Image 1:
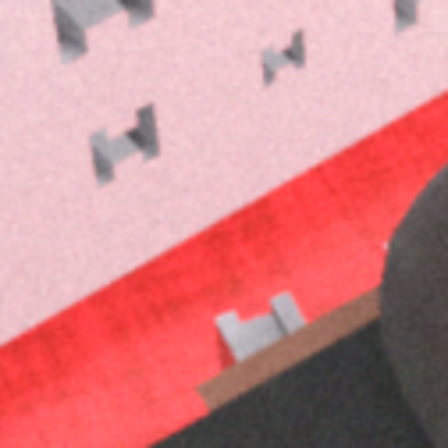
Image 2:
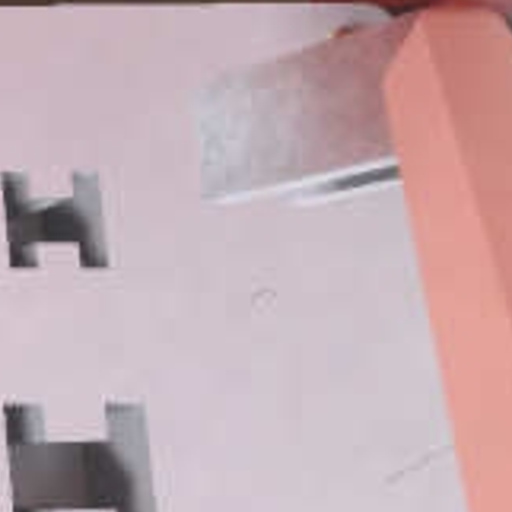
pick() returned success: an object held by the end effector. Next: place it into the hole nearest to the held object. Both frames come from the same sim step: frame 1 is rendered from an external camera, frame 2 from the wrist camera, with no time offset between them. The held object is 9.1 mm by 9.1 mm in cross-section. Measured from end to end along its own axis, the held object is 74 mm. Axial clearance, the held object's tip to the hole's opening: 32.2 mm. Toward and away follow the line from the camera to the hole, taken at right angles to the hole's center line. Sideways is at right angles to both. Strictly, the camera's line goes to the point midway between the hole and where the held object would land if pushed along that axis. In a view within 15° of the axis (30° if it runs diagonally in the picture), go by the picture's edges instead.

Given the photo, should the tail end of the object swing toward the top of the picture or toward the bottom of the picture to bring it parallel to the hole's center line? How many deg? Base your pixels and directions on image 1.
up, 13°

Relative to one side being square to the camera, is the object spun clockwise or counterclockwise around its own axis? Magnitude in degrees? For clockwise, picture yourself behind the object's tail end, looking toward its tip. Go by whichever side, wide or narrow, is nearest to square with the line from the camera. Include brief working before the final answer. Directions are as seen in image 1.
Across its tip, its midline runs from (217, 343) to (290, 317)
Square to the camera, that would run from (219, 349) to (289, 311)
So it's rolled about 15° clockwise
Final answer: clockwise, 15°
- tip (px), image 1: (254, 330)
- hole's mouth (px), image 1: (125, 145)
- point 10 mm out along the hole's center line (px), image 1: (173, 193)
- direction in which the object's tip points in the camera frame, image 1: [-0.45, -0.72, 0.53]
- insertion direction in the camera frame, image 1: [-0.64, -0.61, 0.46]
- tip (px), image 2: (248, 146)
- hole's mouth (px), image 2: (54, 219)
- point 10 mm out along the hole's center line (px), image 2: (91, 204)
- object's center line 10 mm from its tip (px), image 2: (339, 121)
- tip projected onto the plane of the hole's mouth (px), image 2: (100, 204)
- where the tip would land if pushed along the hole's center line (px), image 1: (95, 171)
